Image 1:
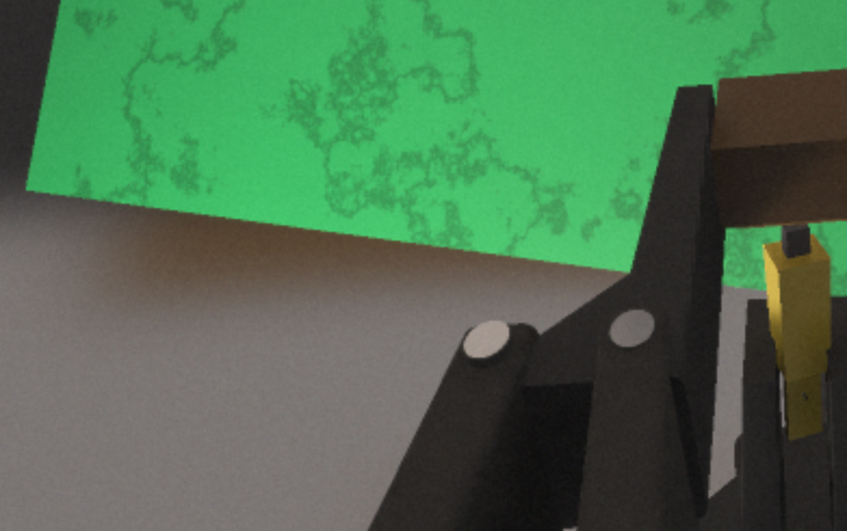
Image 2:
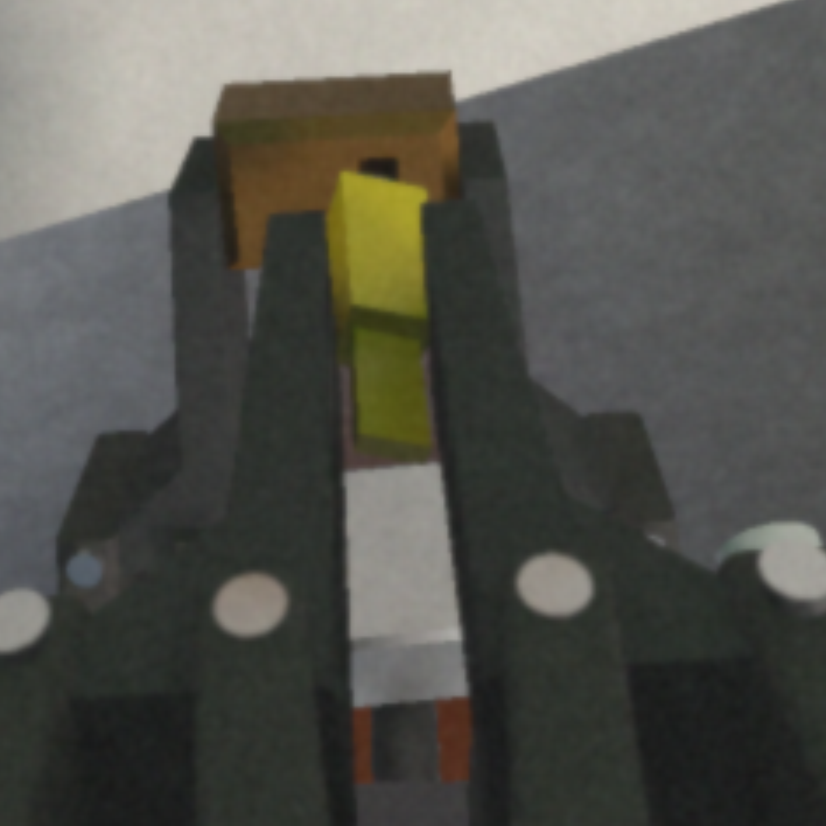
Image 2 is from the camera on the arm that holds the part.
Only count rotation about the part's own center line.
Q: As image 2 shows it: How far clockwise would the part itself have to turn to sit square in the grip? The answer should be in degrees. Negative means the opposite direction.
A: -19

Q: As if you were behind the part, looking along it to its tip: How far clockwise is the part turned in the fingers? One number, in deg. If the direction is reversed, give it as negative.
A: 19

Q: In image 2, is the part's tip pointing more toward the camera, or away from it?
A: away
